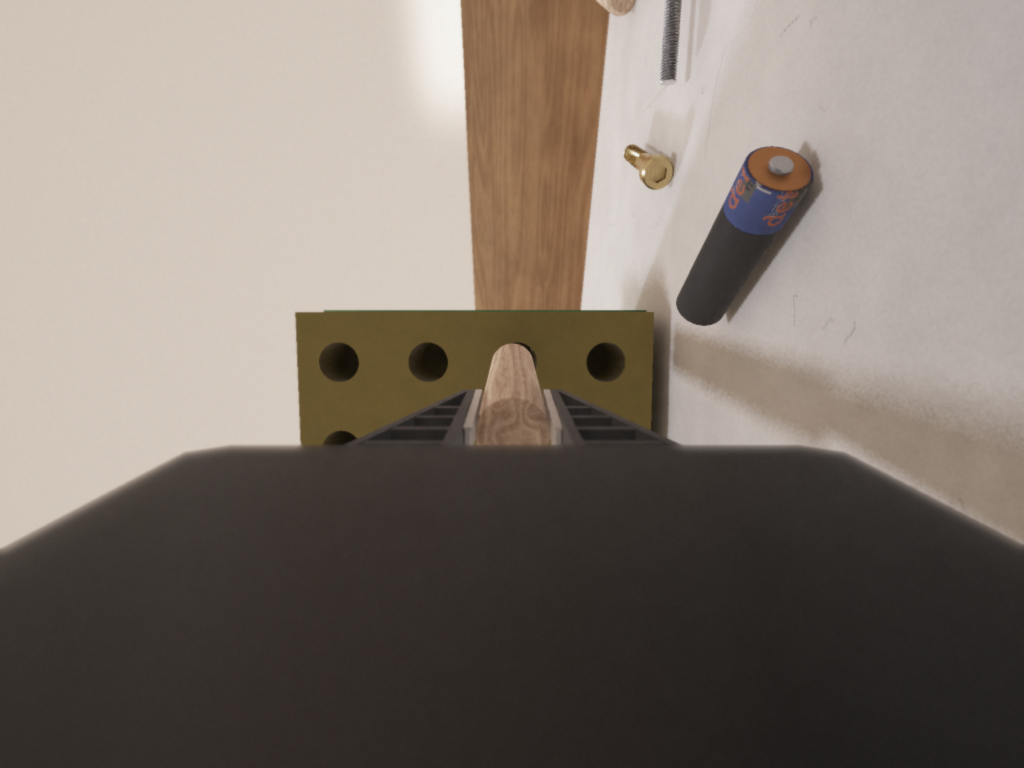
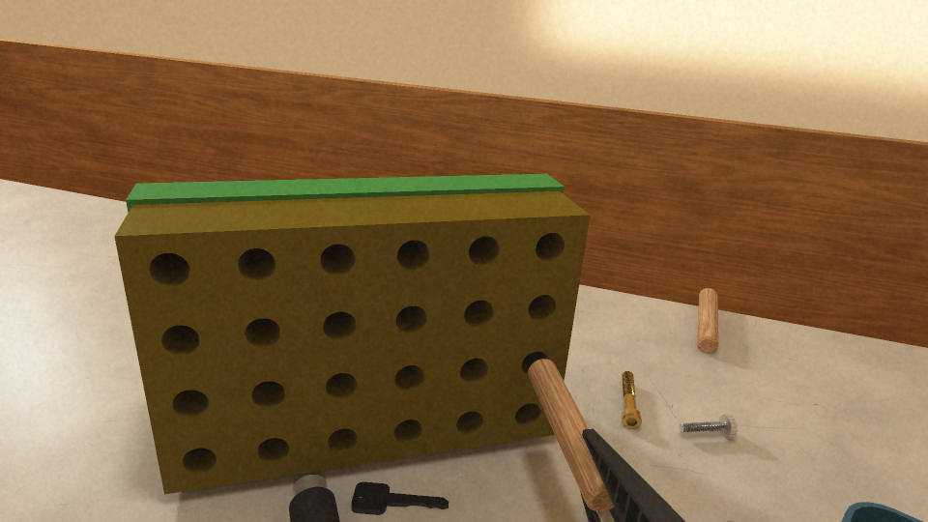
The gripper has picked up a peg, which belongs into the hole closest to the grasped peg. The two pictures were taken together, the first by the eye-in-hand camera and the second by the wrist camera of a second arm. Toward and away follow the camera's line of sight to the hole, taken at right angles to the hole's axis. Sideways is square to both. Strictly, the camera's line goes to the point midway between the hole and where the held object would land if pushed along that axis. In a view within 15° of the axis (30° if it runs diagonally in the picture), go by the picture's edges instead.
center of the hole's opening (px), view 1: (517, 362)
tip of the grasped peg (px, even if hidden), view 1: (512, 363)
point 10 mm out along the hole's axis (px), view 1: (517, 363)
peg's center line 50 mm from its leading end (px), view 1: (512, 391)
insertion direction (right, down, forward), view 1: [0.00, -0.10, 1.00]
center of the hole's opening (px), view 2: (534, 363)
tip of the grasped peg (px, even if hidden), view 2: (540, 368)
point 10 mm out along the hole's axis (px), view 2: (541, 374)
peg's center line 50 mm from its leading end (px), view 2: (571, 430)
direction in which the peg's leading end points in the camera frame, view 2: [-0.17, -0.42, 0.89]
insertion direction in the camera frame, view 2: [-0.27, -0.42, 0.87]
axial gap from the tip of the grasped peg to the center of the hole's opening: 8.0 mm
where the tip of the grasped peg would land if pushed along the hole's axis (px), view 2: (535, 360)
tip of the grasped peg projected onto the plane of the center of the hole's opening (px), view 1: (512, 362)
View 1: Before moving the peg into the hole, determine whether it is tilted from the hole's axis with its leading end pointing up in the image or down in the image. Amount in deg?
up, 6.1 degrees
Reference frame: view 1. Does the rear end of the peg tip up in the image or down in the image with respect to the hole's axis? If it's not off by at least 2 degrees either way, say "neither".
down
